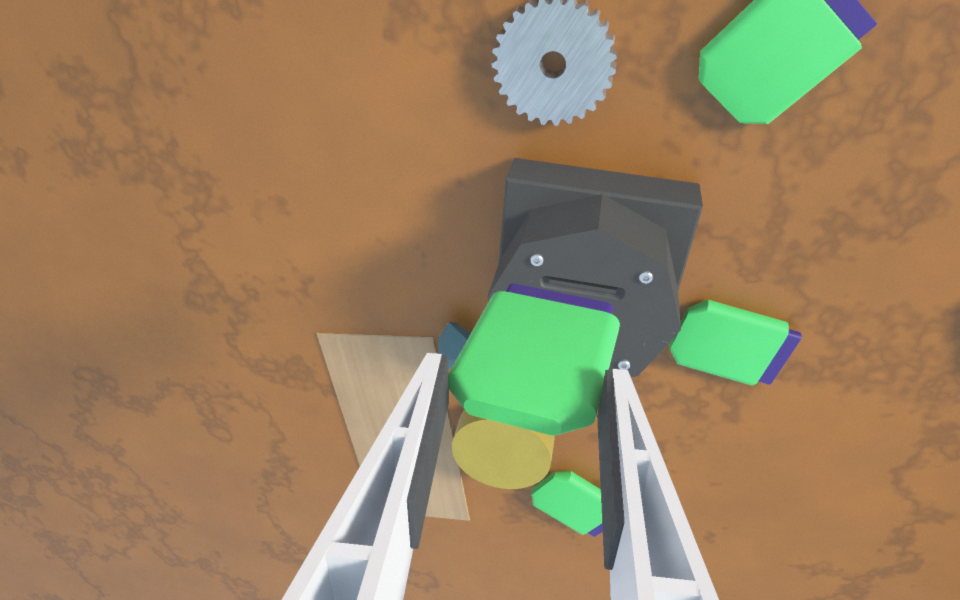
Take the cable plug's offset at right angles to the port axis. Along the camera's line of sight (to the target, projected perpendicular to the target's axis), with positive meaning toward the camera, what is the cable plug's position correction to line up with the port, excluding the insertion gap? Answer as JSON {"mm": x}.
{"mm": -25}
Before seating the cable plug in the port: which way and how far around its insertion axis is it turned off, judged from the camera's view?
counterclockwise 2°
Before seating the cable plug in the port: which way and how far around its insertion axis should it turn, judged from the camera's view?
clockwise 2°
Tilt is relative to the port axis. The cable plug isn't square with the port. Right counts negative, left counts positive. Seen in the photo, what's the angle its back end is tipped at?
7°
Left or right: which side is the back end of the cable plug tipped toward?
Left
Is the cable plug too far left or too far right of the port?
left
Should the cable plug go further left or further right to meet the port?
right
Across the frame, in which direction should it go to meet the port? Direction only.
right
